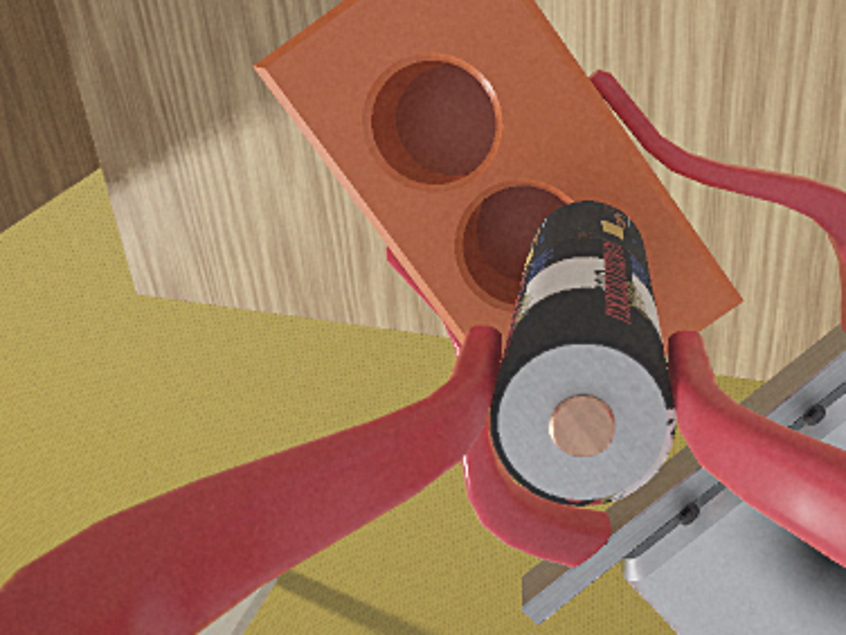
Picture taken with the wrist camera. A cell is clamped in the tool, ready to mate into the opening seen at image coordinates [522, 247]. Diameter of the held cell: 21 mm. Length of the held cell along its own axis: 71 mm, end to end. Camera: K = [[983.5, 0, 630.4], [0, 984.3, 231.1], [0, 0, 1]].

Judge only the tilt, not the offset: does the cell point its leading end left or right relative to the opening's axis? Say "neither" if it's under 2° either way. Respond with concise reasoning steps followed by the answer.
Leading end at (587, 256)
50 mm back along its center line: (584, 358)
If it were straight, that would be at (586, 317)
The difference has a component of 2.4 px left
At about 7.63 px/mm, that's 2.4 / 7.63 = 0.3 mm
Its rear end leans asin(0.3 / 50) = 0° that way
Final answer: neither

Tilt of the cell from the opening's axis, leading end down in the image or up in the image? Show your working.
Leading end at (587, 256)
50 mm back along its center line: (584, 358)
If it were straight, that would be at (586, 317)
The difference has a component of 41.6 px down in the image
At about 7.45 px/mm, that's 41.6 / 7.45 = 5.6 mm
Its rear end leans asin(5.6 / 50) = 6° that way, so its leading end points up in the image
Final answer: Up

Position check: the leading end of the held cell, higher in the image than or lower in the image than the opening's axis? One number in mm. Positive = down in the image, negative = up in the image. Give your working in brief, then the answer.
Leading end at (587, 256), opening at (522, 247)
Gap along the axis ≈ 1.2 mm
Pushed straight in, it lands at (587, 255)
Its miss has a component of 9.1 px down in the image
Scale that way ≈ 5.44 px/mm
Offset = 9.1 / 5.44 = 1.7 mm
Final answer: +1.7
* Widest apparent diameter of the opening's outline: 122 px
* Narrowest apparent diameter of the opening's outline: 120 px
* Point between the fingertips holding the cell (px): (585, 348)
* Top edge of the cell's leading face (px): (587, 200)
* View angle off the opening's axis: 9°
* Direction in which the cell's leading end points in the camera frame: [-0.04, -0.24, 0.97]
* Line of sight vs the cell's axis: 15°
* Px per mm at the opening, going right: 5.5
